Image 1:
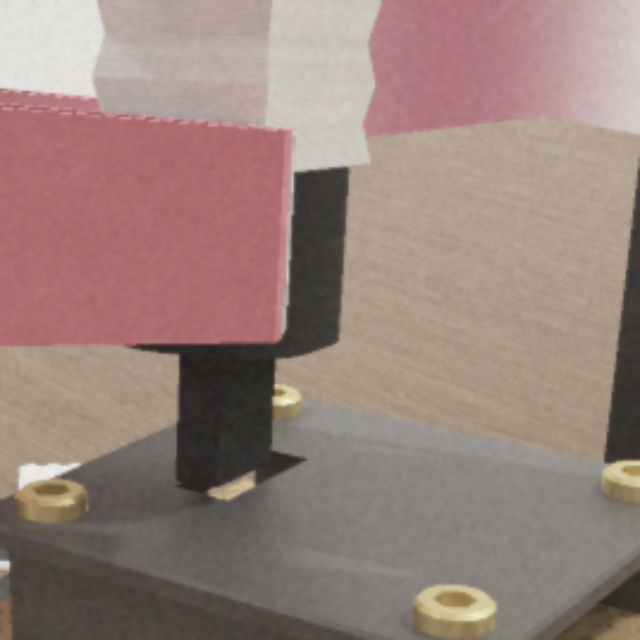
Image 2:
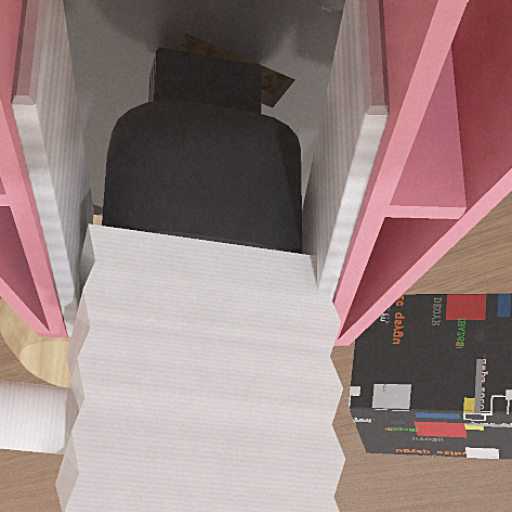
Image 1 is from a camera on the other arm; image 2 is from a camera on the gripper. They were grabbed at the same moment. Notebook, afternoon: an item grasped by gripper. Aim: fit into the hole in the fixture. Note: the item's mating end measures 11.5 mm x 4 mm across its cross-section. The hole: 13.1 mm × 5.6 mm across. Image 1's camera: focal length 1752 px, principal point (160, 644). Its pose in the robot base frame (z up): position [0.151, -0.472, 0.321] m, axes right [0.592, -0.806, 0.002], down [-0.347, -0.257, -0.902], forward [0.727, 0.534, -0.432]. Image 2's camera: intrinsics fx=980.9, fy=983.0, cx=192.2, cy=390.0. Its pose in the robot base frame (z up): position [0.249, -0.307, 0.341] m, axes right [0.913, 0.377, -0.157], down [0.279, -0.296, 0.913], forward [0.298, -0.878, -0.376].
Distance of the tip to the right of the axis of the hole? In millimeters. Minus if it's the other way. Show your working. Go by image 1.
Tip at (224, 472), hole at (242, 472)
Gap along the axis ≈ 0.8 mm
Pushed straight in, it lands at (224, 481)
Its miss has a component of 18.6 px to the left
Scale that way ≈ 11.26 px/mm
Offset = 18.6 / 11.26 = 1.7 mm
Final answer: -1.7
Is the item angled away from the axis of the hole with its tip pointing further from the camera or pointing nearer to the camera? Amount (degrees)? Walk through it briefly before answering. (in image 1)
If it were straight, the item would be seen about 70° from end-on
It's seen about 77° from end-on
Its rear end leans 77 - 70 = 7° further from the camera, so its tip points nearer to the camera
Final answer: nearer, 7 deg
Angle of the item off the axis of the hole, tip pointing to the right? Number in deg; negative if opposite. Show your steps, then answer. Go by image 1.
Tip at (224, 472)
30 mm back along its center line: (238, 117)
If it were straight, that would be at (230, 121)
The difference has a component of 7.8 px to the right
At about 12.25 px/mm, that's 7.8 / 12.25 = 0.6 mm
Its rear end leans asin(0.6 / 30) = 1° that way, so its tip points to the left
Final answer: -1
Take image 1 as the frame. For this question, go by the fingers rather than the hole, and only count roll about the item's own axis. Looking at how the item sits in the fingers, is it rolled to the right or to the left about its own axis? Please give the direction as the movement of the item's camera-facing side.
left
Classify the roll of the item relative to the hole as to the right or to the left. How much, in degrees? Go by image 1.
right, 10 deg
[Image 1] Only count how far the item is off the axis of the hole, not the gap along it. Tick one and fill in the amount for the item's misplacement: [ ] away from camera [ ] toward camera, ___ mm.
Toward camera, 2.5 mm
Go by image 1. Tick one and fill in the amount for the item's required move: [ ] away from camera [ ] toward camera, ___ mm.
Away from camera, 2.5 mm
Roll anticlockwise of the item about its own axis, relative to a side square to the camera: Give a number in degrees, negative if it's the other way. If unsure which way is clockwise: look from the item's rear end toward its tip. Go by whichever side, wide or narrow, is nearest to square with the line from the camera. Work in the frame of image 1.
-24
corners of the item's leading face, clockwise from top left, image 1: (177, 482), (229, 459), (268, 464), (218, 487)
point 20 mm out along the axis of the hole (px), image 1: (248, 249)
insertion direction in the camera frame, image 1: [0.00, 0.90, 0.43]
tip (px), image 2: (205, 67)
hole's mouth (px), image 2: (231, 72)
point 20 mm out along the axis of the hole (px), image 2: (203, 226)
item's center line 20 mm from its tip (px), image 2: (200, 225)
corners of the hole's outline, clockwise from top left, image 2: (186, 33), (295, 79), (272, 108), (167, 64)
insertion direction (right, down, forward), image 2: [0.16, -0.91, 0.38]
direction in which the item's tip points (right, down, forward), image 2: [0.03, -0.92, 0.38]
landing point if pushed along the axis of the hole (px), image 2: (206, 61)
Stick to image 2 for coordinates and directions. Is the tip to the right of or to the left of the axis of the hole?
left
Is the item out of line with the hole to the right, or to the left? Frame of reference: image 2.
left
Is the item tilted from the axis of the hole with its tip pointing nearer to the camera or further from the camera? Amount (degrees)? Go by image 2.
further, 1 deg
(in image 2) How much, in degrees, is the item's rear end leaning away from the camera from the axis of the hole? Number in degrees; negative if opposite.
-1
